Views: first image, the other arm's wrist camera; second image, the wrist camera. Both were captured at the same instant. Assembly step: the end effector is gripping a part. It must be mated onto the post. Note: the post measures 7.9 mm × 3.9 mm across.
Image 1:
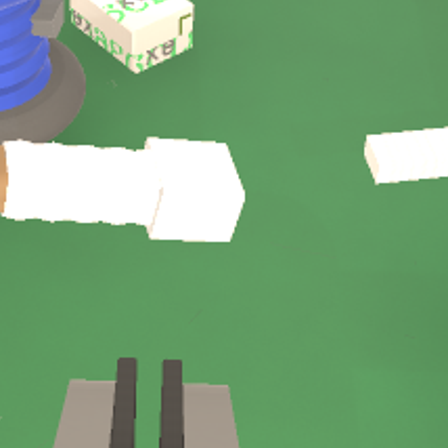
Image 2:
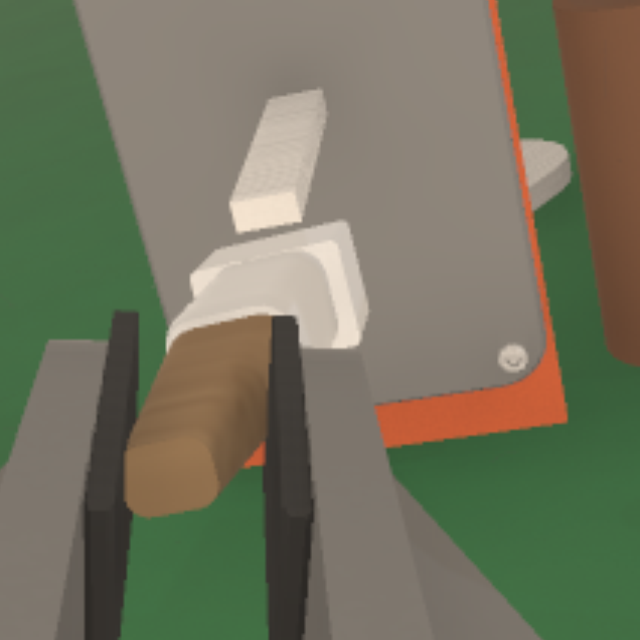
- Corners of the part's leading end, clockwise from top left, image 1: (226, 141), (246, 196), (229, 244), (210, 189)
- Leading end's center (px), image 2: (291, 282)

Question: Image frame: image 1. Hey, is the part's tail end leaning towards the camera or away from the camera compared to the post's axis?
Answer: Towards

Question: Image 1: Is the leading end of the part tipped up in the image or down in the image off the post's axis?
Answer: Down

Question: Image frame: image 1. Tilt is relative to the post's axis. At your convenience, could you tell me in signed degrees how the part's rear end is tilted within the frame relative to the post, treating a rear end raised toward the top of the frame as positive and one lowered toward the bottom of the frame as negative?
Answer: +8.8°
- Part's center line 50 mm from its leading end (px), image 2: (206, 417)
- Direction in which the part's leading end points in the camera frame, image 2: [0.16, -0.19, 0.97]
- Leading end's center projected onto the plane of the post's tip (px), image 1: (382, 176)

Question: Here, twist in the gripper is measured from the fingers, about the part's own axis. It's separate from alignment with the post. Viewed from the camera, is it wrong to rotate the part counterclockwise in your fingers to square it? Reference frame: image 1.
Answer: Yes
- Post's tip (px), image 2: (265, 212)
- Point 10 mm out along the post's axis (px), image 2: (255, 244)
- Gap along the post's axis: 26.2 mm
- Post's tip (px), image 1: (371, 159)
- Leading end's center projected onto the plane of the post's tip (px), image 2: (312, 191)
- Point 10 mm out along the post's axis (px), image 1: (314, 165)

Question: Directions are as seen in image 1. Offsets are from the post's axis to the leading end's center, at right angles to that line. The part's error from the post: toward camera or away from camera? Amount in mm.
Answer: Toward camera, 5.5 mm.

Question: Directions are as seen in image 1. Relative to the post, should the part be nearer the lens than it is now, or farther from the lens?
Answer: Farther
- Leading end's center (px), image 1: (228, 192)
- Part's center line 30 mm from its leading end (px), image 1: (47, 181)
